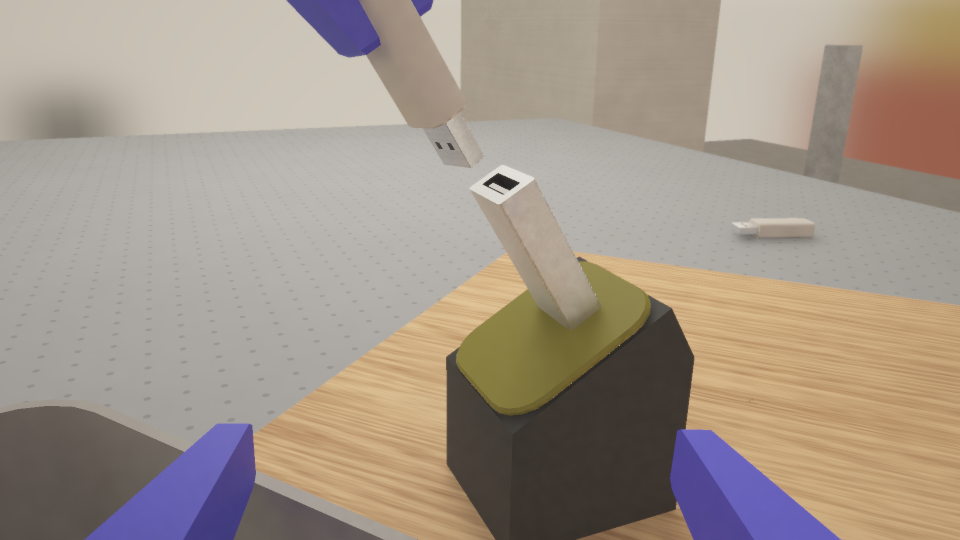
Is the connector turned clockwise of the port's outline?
No.
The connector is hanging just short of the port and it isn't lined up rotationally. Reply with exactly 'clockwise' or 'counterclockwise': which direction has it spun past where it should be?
counterclockwise
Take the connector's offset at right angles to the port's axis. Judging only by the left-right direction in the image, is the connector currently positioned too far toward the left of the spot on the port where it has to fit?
Yes
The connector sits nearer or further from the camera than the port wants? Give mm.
Nearer, 2 mm.
